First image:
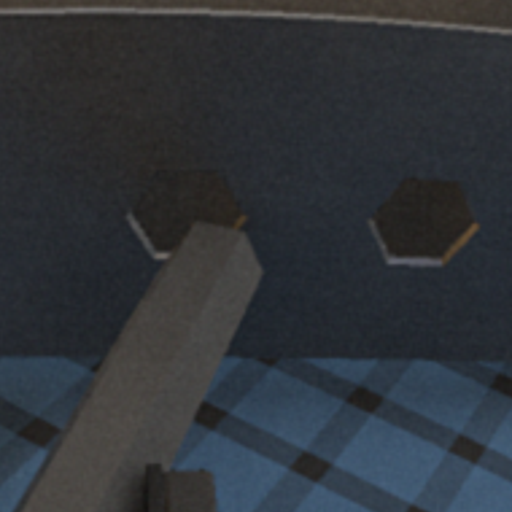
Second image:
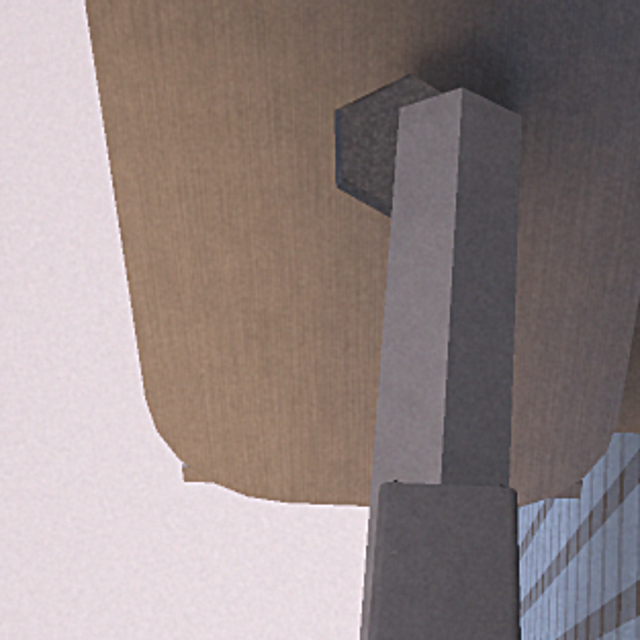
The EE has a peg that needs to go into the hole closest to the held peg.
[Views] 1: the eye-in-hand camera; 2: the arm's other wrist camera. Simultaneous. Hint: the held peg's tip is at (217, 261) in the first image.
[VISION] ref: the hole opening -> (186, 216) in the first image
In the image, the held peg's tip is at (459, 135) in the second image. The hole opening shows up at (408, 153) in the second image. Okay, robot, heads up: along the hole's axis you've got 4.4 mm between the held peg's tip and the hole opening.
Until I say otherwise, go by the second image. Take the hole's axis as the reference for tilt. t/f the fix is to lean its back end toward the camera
true
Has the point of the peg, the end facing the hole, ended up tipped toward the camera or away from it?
Toward the camera
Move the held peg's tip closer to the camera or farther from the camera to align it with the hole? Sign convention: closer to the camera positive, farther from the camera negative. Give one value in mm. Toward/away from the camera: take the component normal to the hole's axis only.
-5.2
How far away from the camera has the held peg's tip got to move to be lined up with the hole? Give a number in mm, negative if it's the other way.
+5.2
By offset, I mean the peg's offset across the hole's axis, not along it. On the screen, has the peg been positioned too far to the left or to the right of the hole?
It has been positioned too far to the right.
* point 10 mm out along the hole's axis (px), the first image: (190, 250)
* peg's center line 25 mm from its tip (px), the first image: (169, 348)
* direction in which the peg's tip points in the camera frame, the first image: [0.36, -0.66, 0.65]
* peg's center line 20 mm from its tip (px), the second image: (451, 280)
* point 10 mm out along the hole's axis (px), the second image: (405, 197)
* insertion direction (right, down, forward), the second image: [0.00, -0.72, 0.69]
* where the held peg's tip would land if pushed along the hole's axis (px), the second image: (460, 117)
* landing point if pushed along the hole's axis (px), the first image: (214, 246)
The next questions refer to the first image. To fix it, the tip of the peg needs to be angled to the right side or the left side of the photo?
It needs to be angled to the left side.
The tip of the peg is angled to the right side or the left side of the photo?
It is angled to the right side.
